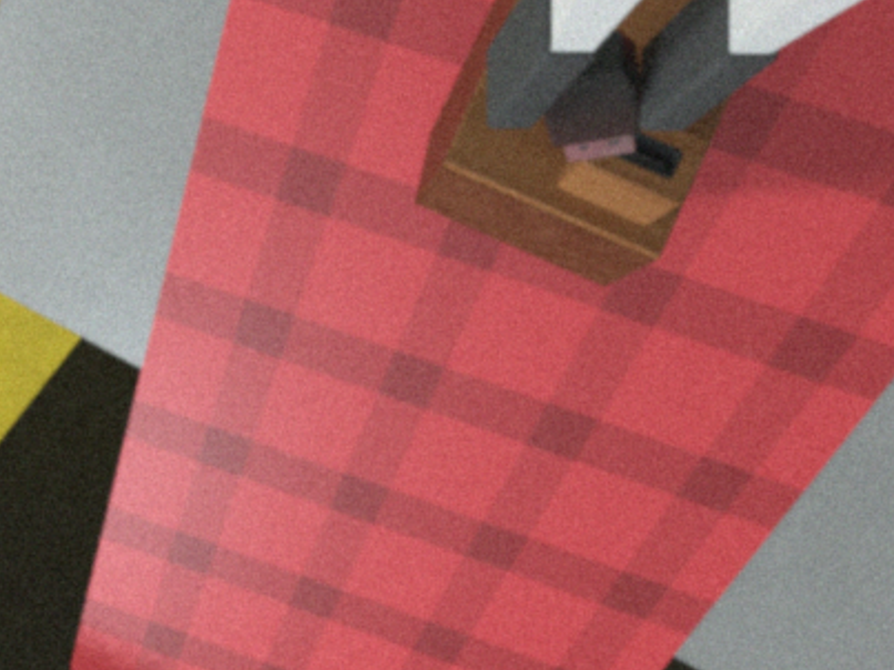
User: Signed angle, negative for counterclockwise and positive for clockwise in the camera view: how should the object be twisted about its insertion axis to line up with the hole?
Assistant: 23°
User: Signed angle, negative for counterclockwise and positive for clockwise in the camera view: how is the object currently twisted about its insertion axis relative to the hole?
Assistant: -23°
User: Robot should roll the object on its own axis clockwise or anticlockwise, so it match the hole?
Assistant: clockwise
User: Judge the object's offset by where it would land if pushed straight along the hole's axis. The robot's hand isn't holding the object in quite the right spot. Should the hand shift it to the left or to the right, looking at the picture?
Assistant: It should shift it to the right.
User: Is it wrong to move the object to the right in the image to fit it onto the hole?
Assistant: No
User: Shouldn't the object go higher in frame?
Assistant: Yes
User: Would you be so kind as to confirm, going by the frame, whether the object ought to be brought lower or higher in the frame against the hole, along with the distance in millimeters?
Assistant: Higher, 2.9 mm
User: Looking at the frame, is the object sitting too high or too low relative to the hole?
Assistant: Too low
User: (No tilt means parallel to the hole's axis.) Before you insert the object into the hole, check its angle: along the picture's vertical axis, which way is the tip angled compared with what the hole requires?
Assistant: Down
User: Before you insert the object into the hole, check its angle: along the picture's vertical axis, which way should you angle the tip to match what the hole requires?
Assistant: Up
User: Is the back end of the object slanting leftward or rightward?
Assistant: It slants leftward.
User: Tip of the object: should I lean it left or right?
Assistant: Left.
